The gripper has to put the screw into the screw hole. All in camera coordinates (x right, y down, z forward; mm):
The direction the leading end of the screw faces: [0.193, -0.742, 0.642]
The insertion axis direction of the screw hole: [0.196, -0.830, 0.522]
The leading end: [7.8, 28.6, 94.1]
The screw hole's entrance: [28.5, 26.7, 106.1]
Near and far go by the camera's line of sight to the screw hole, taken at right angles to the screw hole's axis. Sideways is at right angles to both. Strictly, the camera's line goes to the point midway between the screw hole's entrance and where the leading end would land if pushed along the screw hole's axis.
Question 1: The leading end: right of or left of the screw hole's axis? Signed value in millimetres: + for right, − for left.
-17.5

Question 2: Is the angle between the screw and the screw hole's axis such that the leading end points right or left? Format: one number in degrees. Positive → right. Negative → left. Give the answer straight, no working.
-1

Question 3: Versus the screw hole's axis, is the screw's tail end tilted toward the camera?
Yes

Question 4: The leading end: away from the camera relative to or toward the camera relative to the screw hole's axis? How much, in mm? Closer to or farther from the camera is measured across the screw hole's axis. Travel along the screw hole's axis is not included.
Toward, 11.3 mm
